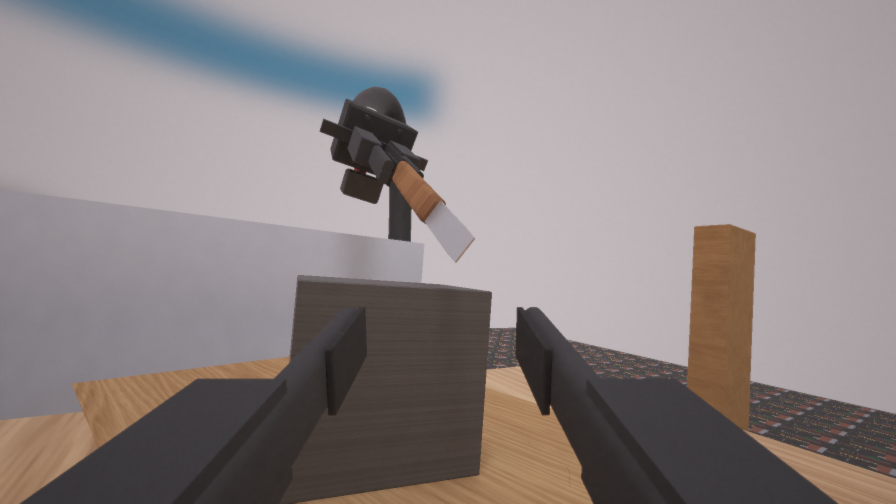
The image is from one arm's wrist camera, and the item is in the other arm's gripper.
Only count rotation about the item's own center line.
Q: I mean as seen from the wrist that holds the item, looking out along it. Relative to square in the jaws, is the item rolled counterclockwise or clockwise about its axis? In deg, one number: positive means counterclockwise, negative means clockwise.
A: 15

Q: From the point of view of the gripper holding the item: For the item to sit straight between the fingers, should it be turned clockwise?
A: yes

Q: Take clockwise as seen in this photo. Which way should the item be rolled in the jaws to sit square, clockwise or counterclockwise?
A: counterclockwise

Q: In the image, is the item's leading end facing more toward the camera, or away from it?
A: toward

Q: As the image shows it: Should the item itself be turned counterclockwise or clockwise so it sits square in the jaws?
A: counterclockwise
